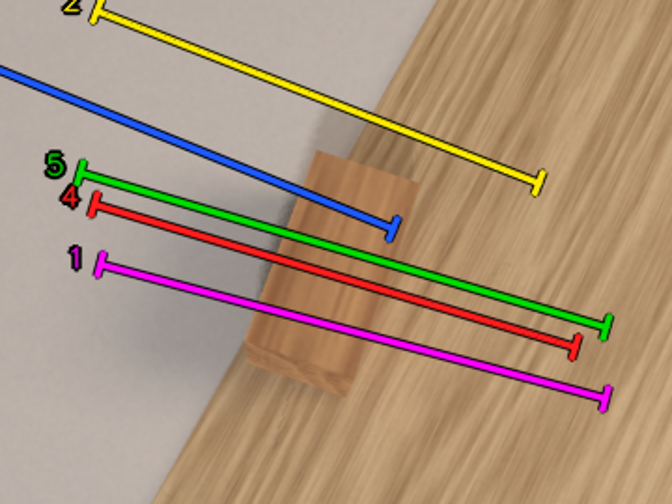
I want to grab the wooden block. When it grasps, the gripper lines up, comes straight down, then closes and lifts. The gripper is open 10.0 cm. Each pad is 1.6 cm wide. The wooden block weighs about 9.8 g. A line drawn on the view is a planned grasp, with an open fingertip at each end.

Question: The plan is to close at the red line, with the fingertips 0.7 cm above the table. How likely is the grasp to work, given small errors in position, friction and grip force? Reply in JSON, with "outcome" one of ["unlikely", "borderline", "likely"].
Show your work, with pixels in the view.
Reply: Open fingertips: [94, 204] and [575, 347]
Way in: clear.
The fingers overlap it by 1.2 cm from their tips.
Width at the pads: 2.0 cm
Once gripped, the pads press on it head-on.
Weight: about 9.8 g
Center of mass: [331, 276], 0.1 cm horizontally from the middle of where it's gripped
The pads can hold that.
Answer: {"outcome": "likely"}
